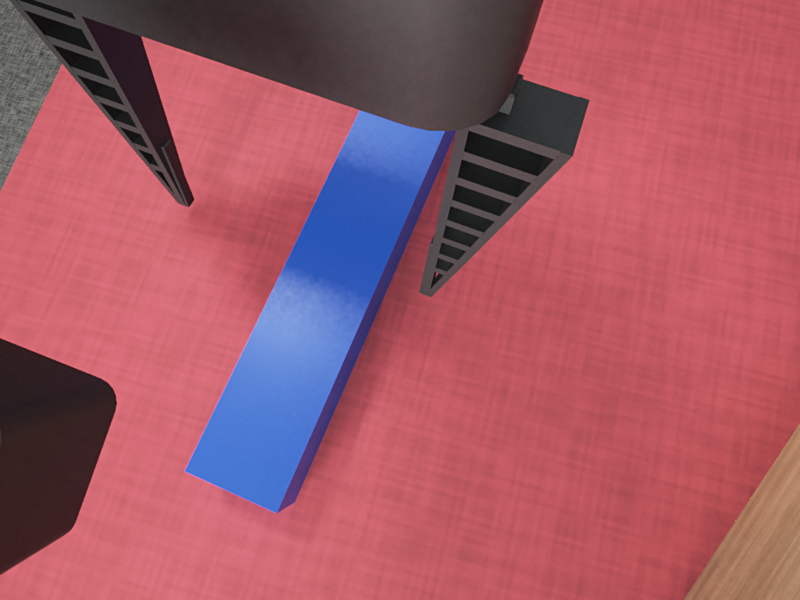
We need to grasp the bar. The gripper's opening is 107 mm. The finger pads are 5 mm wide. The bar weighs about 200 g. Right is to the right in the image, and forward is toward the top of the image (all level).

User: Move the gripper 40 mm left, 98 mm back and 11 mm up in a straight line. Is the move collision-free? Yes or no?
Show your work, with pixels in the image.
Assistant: Path of the gripper's tip: (303, 245) to (177, 488)
Height above the table: 8 mm to 19 mm
Nothing is in the way.
Answer: Yes
